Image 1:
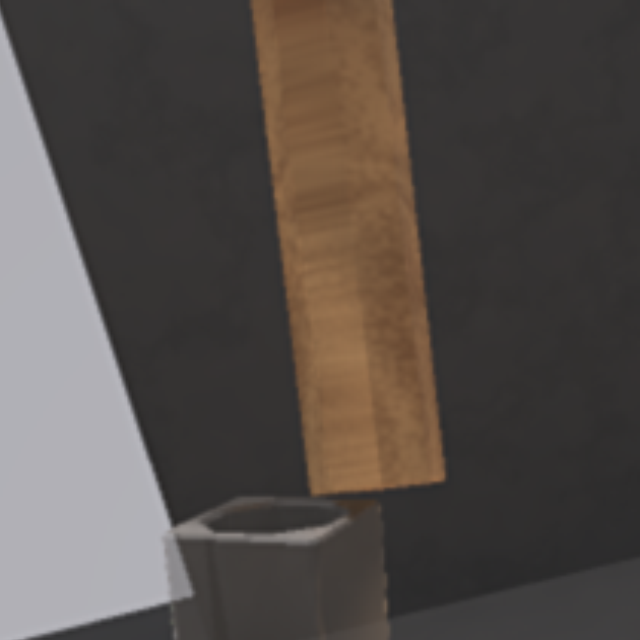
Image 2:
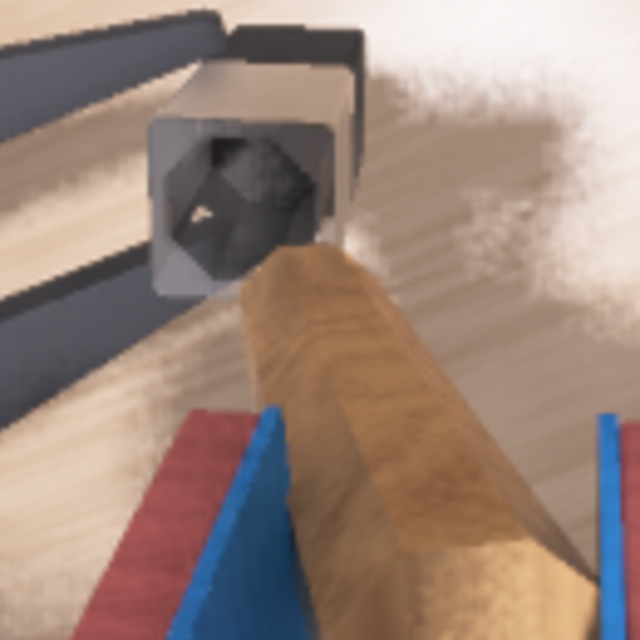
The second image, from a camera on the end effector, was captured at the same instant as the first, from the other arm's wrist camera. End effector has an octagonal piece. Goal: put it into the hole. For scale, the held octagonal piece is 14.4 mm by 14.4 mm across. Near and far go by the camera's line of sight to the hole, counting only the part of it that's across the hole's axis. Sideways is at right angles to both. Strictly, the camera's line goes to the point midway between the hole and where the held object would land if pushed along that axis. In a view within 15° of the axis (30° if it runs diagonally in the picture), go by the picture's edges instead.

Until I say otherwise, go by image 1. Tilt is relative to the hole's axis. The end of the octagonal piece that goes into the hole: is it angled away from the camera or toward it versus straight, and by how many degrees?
Toward the camera, 13°
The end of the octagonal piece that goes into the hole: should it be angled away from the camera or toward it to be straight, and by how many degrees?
Away from the camera, 13°
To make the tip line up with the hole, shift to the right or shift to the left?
left
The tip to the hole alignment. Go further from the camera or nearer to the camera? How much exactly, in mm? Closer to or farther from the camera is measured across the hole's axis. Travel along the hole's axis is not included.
2.5 mm nearer
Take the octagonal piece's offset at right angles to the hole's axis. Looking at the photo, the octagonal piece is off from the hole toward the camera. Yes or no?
No
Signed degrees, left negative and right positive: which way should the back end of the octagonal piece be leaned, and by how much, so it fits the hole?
+3°
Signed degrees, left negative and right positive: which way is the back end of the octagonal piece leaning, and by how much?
-3°
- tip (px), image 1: [378, 487]
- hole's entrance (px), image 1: [274, 516]
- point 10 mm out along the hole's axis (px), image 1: [267, 428]
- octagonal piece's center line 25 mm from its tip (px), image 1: [352, 267]
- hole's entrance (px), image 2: [240, 213]
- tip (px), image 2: [311, 314]
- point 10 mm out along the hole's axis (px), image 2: [225, 244]
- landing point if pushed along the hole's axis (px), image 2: [313, 307]
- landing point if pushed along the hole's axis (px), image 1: [379, 504]
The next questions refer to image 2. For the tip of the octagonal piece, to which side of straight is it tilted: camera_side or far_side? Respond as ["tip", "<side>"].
["tip", "far_side"]
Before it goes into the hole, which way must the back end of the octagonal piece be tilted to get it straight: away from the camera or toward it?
The back end must be tilted 11° away from the camera.
